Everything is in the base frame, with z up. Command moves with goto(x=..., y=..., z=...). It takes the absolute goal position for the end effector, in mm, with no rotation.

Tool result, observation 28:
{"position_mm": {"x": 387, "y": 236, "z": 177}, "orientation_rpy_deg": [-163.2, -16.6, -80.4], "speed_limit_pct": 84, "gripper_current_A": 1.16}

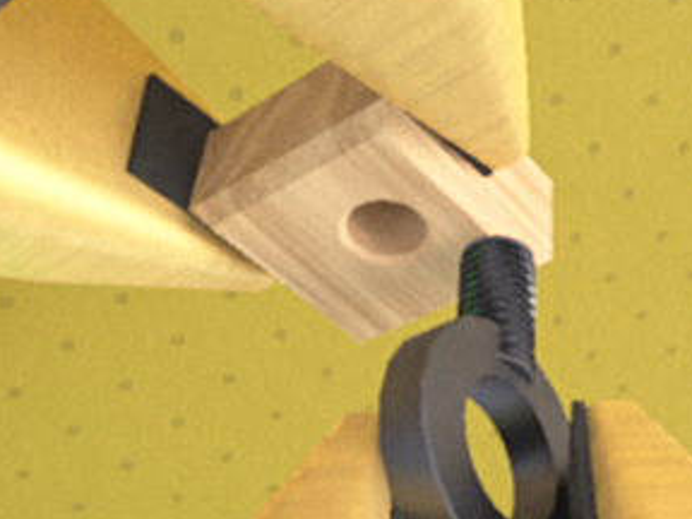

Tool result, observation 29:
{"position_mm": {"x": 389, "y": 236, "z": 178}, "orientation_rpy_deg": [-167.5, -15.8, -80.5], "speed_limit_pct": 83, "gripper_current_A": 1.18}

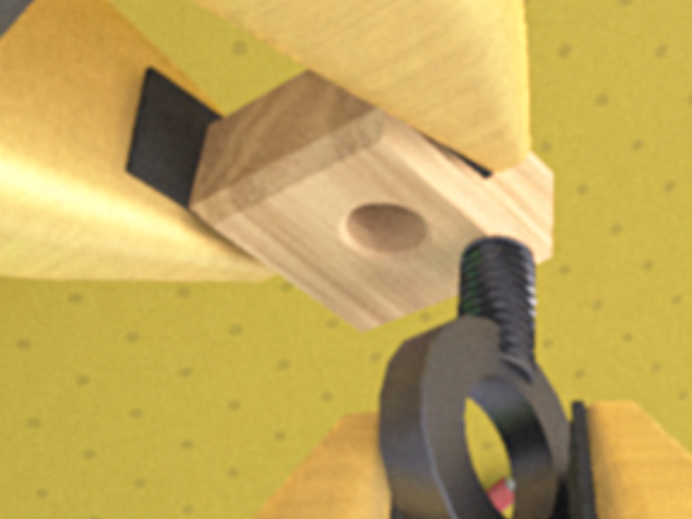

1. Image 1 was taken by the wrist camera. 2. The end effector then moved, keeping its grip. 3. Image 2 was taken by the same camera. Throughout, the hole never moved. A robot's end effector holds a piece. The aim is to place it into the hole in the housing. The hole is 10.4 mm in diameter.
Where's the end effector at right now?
{"x": 389, "y": 236, "z": 178}
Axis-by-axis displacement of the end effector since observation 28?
{"x": 2, "y": 0, "z": 1}
